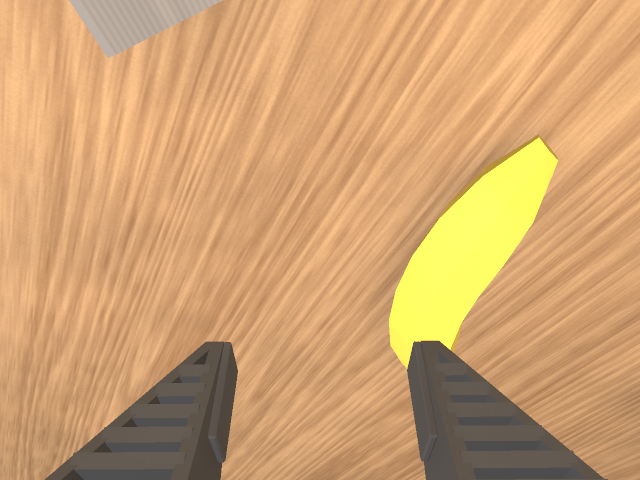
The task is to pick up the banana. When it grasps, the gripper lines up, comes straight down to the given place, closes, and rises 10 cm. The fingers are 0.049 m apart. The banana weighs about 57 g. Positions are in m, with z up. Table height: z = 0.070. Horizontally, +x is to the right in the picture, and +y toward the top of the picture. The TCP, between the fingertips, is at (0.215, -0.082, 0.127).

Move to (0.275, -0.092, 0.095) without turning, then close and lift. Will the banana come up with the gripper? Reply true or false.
false

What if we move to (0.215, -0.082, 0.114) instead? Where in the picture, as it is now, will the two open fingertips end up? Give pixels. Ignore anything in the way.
(240, 318) and (403, 317)

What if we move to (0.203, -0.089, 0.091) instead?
(217, 275) and (358, 274)

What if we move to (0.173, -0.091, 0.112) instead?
(113, 329) and (267, 328)

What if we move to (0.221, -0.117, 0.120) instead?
(268, 393) and (411, 392)

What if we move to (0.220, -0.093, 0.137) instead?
(253, 407) and (427, 406)
